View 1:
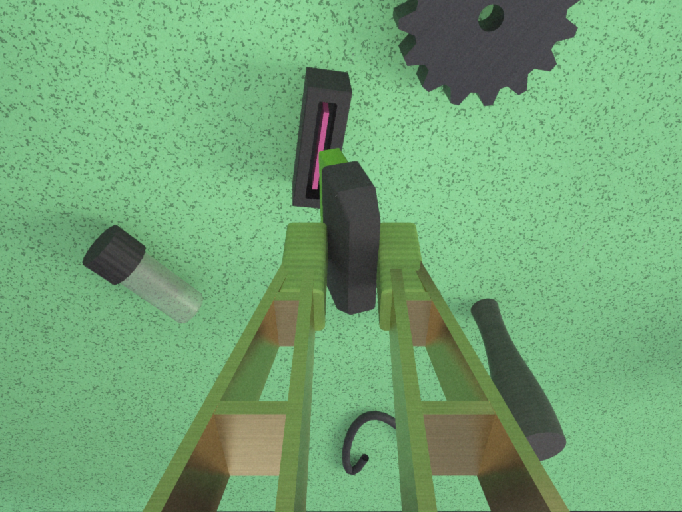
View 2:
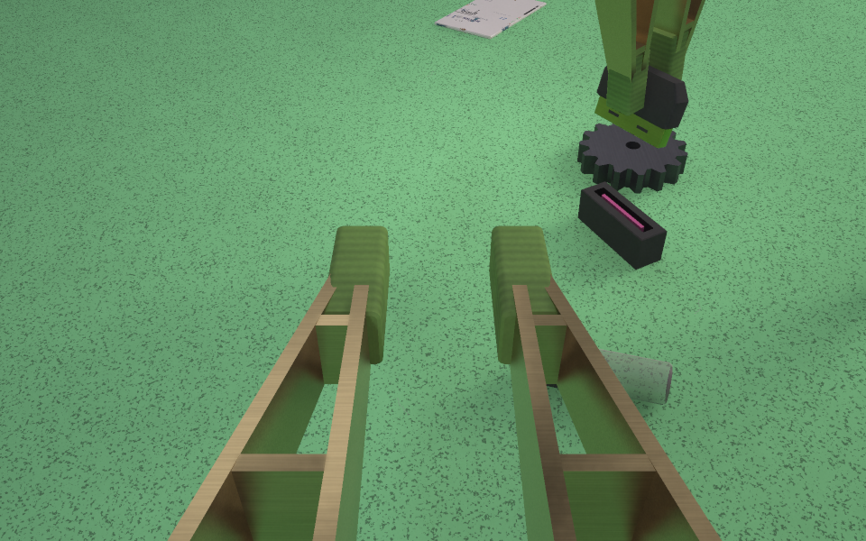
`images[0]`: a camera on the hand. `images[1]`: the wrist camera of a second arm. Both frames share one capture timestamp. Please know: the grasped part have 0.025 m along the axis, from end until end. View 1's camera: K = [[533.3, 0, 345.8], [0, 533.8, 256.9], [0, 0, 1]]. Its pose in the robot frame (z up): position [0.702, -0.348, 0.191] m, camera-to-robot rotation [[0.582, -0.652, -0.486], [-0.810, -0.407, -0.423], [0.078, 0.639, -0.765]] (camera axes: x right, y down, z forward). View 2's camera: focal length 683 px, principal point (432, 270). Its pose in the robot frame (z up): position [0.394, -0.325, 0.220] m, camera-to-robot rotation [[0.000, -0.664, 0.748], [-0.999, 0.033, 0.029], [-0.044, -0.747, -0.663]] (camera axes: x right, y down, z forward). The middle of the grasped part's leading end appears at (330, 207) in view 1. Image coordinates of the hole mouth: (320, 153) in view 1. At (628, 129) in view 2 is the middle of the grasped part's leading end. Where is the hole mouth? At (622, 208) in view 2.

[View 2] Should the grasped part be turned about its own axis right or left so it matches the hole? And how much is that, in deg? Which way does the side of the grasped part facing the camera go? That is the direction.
left, 9.6°
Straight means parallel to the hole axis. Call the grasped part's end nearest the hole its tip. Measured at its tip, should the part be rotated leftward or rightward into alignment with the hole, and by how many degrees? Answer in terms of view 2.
Rightward, 10.1°
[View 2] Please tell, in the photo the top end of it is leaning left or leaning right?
right
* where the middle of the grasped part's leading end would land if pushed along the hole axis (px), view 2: (616, 203)
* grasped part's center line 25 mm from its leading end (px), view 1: (362, 268)
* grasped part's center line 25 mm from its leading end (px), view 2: (650, 69)
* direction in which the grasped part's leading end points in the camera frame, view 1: [-0.32, -0.63, 0.71]
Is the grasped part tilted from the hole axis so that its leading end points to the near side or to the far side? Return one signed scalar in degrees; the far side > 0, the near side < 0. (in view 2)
-10.4
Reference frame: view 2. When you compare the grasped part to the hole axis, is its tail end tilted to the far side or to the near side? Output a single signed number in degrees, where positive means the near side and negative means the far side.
-10.4
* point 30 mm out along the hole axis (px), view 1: (324, 207)
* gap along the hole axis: 0.037 m
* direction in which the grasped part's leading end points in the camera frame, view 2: [-0.18, 0.81, 0.56]
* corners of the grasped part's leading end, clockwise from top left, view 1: (318, 150), (339, 147), (340, 254), (321, 258)
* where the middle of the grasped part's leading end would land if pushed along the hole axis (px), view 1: (323, 140)
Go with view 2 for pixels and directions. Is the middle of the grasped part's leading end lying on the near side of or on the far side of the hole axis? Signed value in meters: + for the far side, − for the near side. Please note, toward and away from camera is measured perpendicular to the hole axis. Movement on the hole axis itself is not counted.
0.004
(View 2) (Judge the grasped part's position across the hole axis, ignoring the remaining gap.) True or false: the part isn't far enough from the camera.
False
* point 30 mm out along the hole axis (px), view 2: (632, 149)
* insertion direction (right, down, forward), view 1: [-0.08, -0.64, 0.77]
